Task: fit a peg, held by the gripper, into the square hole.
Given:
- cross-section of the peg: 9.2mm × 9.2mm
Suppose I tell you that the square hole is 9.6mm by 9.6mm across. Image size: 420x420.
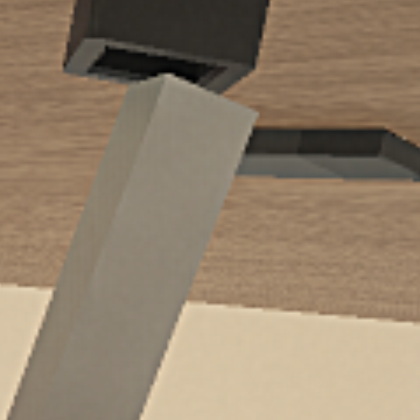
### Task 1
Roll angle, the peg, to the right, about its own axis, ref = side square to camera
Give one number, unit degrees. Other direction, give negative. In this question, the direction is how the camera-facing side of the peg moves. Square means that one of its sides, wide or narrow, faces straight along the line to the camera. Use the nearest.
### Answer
20
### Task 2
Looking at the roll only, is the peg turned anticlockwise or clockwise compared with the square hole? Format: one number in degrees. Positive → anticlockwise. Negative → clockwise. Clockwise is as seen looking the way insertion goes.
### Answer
-11
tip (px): (192, 98)
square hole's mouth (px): (153, 70)
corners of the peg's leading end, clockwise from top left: (128, 85), (167, 73), (258, 112), (214, 121)
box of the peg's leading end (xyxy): [128, 73, 258, 121]
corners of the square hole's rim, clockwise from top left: (111, 48), (220, 68), (193, 89), (91, 72)
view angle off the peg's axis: 77°
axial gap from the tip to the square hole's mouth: 2 mm
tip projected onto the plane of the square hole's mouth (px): (195, 79)
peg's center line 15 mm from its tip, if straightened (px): (157, 267)
